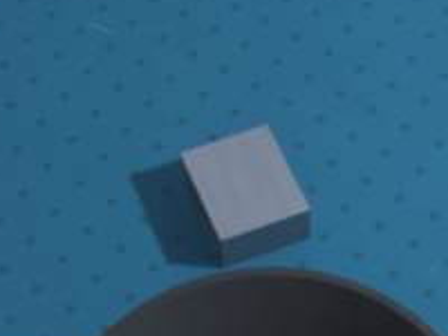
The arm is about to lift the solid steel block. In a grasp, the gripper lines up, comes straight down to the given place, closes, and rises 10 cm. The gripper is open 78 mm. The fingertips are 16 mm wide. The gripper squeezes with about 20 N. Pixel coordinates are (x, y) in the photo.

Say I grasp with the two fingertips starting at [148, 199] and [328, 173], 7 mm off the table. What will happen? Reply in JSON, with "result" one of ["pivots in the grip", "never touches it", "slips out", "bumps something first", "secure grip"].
{"result": "secure grip"}
